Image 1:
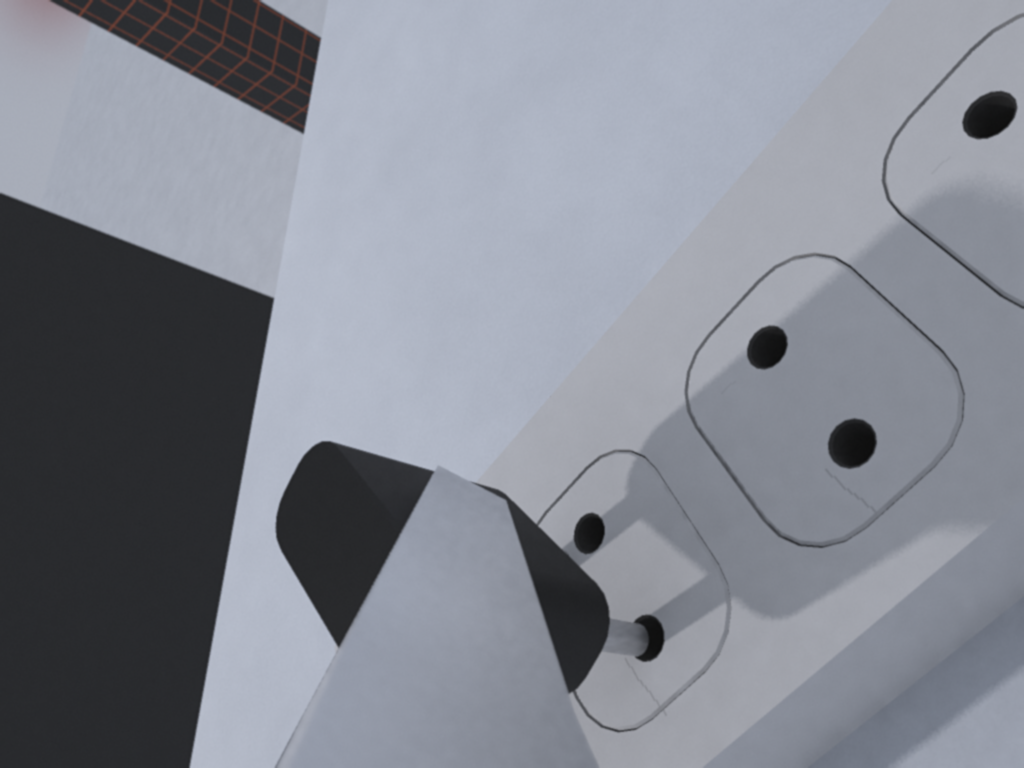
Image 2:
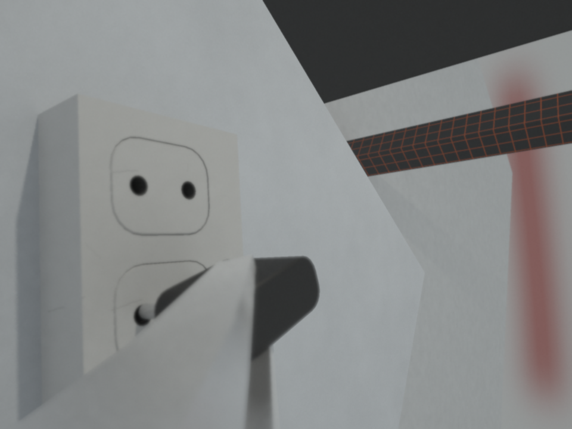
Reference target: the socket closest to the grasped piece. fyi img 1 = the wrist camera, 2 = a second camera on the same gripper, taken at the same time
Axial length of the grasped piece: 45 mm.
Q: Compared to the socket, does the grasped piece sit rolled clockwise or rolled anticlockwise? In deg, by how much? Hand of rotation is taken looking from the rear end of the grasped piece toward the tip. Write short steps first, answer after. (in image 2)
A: Across its tip, its midline runs from [167, 291] to [171, 303]
Matched to the socket, that would run from [169, 290] to [169, 304]
So it's rolled about 17° anticlockwise
Final answer: Anticlockwise, 17°
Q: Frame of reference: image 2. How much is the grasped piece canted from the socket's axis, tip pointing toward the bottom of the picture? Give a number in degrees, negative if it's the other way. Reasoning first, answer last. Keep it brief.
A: Tip at [169, 297]
30 mm back along its center line: [240, 300]
If it were straight, that would be at [240, 300]
The difference has a component of 0.1 px toward the bottom of the picture
At about 3.8 px/mm, that's 0.1 / 3.8 = 0.0 mm
Its rear end leans asin(0.0 / 30) = 0° that way
Final answer: 0
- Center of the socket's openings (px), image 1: [616, 583]
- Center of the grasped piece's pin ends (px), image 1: [597, 599]
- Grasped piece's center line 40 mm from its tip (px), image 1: [372, 554]
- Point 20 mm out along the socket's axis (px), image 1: [516, 560]
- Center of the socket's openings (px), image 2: [169, 310]
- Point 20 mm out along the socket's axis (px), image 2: [214, 313]
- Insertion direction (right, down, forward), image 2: [-0.79, 0.09, 0.60]
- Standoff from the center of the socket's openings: 0.2 mm
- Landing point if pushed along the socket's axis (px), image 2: [169, 297]
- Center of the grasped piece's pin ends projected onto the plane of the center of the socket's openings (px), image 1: [598, 600]
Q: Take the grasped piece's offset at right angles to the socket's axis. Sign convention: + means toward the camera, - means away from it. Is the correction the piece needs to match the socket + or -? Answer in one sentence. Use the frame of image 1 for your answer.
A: The correction is +.
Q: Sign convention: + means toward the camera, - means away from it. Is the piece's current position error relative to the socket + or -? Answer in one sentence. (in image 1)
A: The error is -.
